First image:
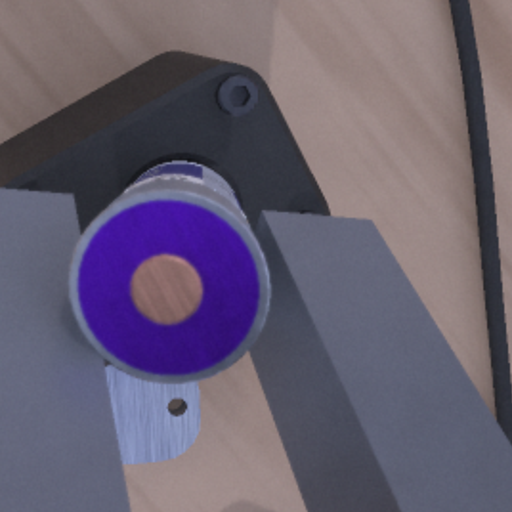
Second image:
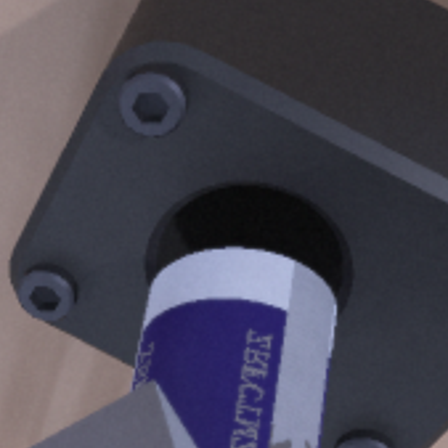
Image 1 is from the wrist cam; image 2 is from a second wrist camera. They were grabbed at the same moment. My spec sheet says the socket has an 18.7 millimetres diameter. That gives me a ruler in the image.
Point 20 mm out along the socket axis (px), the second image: (209,394)
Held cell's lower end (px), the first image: (180,219)
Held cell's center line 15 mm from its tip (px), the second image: (221,431)
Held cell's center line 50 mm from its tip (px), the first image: (171,264)
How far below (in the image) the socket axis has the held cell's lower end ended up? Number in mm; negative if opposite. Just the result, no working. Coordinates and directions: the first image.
0
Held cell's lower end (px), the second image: (241,304)
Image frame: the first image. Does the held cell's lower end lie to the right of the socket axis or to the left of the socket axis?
Left
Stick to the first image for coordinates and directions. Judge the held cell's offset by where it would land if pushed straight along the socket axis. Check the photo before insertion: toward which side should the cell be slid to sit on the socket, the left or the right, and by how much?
The right, 1 mm
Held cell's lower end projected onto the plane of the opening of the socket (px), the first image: (173,213)
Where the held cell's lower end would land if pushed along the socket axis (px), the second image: (247,282)
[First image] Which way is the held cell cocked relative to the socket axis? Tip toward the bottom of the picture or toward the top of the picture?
Down
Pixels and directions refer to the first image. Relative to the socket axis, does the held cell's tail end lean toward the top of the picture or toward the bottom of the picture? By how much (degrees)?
Up, 7°
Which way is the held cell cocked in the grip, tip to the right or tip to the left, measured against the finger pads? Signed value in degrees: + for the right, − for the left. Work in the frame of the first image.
17
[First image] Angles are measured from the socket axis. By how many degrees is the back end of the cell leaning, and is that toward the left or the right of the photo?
16°, toward the left.
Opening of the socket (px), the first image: (179,215)
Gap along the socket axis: 4 mm
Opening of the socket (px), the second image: (246,272)
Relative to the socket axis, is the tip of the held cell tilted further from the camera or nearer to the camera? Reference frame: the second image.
Nearer
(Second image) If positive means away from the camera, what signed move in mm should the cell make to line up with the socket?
-1 mm
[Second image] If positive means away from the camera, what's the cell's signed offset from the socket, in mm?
+1 mm
